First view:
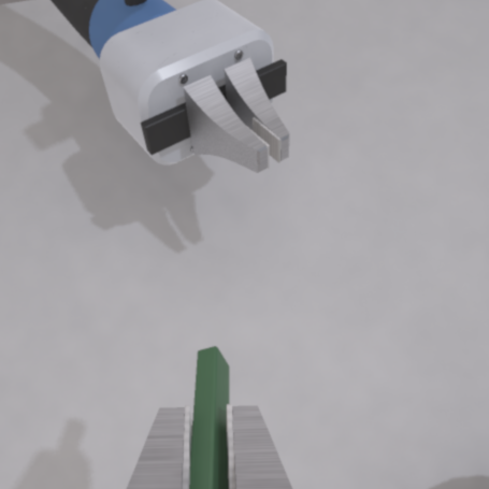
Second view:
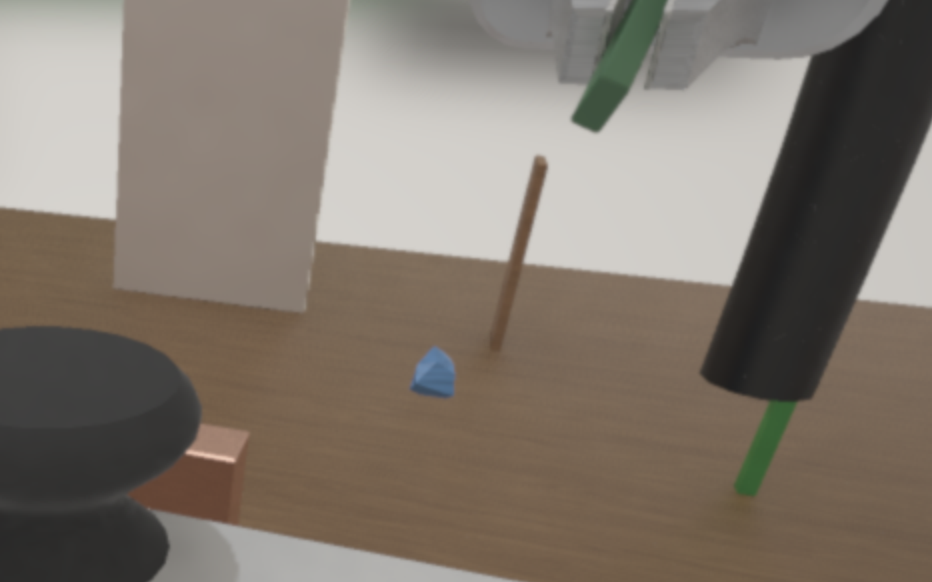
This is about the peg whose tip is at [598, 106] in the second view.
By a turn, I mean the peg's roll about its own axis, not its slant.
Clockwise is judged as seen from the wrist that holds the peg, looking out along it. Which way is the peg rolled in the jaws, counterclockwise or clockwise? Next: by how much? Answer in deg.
counterclockwise, 21.8°

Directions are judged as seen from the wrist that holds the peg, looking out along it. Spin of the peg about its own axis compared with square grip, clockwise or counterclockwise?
counterclockwise

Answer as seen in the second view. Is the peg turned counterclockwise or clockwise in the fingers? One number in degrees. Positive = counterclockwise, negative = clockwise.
-21.8

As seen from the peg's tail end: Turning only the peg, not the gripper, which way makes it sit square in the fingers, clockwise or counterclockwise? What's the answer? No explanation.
clockwise

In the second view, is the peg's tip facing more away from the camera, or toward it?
toward
